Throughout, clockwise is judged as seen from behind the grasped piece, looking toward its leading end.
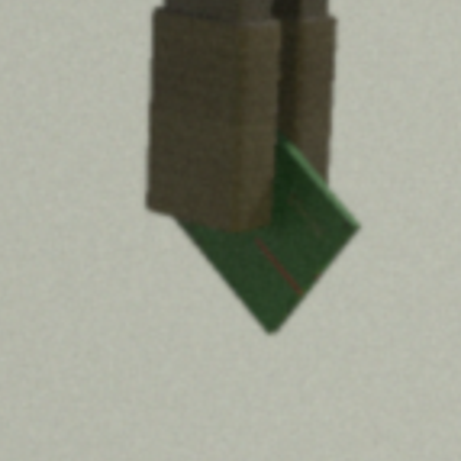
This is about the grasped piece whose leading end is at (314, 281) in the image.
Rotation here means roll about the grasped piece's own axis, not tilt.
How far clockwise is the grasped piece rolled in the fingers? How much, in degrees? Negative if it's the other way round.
-7.3
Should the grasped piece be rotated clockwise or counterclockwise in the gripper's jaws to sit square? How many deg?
7.3° clockwise
